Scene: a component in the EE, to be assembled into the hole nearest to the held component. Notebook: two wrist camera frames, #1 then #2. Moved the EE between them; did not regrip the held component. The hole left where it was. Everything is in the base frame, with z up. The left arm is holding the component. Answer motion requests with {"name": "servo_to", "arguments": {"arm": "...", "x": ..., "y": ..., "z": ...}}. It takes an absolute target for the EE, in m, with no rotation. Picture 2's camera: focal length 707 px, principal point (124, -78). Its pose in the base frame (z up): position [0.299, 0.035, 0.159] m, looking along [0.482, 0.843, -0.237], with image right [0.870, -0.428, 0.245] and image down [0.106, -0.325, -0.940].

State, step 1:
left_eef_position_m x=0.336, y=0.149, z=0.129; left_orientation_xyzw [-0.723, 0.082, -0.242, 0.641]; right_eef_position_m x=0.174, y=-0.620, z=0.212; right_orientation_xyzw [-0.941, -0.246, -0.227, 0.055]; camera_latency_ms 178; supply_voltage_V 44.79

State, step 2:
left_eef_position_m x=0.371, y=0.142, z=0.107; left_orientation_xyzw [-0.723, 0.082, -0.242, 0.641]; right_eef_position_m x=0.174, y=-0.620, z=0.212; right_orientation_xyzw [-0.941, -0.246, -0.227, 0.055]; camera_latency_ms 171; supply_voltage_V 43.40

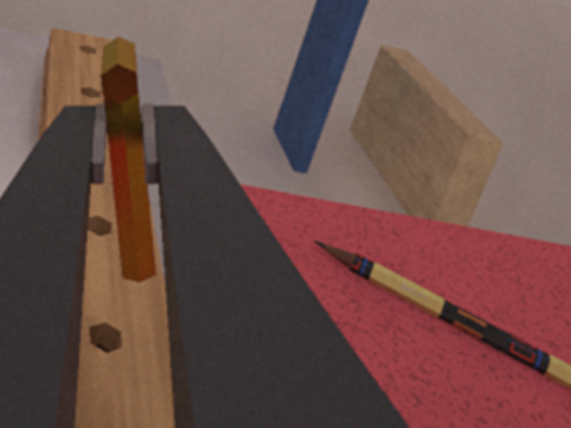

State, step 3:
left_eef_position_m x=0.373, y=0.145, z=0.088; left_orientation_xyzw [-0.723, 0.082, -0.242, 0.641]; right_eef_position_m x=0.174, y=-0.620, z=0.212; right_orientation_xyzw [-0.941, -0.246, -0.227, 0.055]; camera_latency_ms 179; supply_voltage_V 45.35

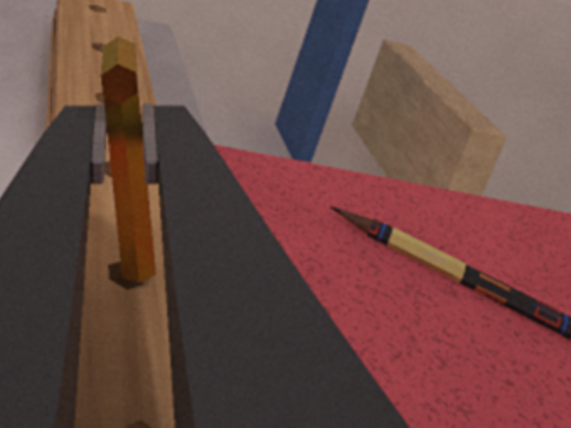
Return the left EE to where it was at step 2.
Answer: {"name": "servo_to", "arguments": {"arm": "left", "x": 0.371, "y": 0.142, "z": 0.107}}
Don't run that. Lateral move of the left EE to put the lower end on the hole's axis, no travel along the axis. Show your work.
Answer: Now at x=0.373, y=0.145, z=0.088
Move by x=-0.002, y=0.001, z=0.000
x: 0.373 - 0.002 = 0.371
y: 0.145 + 0.001 = 0.146
z: 0.088 + 0.000 = 0.088
Final answer: {"name": "servo_to", "arguments": {"arm": "left", "x": 0.371, "y": 0.146, "z": 0.088}}
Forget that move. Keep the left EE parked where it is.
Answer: {"name": "servo_to", "arguments": {"arm": "left", "x": 0.373, "y": 0.145, "z": 0.088}}
